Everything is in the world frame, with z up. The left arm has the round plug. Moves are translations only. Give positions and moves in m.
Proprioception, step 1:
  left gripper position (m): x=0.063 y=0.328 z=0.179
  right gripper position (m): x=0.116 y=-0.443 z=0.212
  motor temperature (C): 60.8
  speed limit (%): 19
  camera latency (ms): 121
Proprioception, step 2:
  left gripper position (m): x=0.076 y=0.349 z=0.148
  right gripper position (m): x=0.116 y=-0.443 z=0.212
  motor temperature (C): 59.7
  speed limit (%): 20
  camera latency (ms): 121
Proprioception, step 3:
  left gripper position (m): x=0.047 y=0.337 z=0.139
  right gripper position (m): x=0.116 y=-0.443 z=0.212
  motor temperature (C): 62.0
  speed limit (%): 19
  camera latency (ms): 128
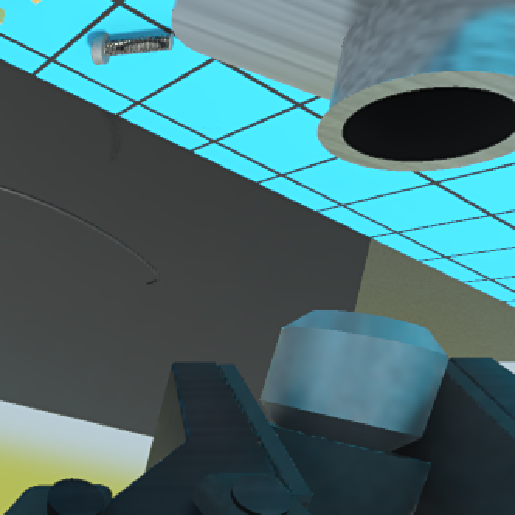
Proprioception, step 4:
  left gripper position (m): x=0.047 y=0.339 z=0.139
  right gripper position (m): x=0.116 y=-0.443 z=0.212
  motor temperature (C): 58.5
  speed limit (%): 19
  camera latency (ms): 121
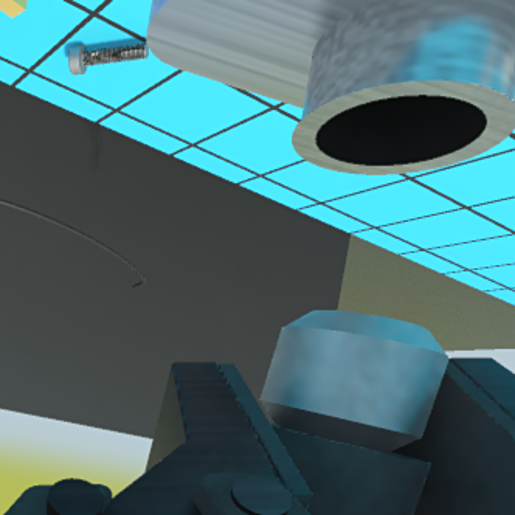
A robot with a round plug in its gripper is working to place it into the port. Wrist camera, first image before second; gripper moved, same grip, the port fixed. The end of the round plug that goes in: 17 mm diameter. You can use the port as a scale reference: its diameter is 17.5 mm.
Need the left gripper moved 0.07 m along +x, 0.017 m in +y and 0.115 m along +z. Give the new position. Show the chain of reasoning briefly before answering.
Now at x=0.047 y=0.339 z=0.139
Move by x=0.070 y=0.017 z=0.115
x: 0.047 + 0.070 = 0.117
y: 0.339 + 0.017 = 0.356
z: 0.139 + 0.115 = 0.254
Final answer: x=0.117 y=0.356 z=0.254
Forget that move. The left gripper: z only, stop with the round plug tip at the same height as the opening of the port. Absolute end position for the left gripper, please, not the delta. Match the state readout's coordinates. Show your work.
Now at x=0.047 y=0.339 z=0.139
Move by x=0.000 y=0.000 z=-0.025
x: 0.047 + 0.000 = 0.047
y: 0.339 + 0.000 = 0.339
z: 0.139 - 0.025 = 0.114
Final answer: x=0.047 y=0.339 z=0.114
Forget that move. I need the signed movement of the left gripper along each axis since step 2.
x=-0.029 y=-0.010 z=-0.009
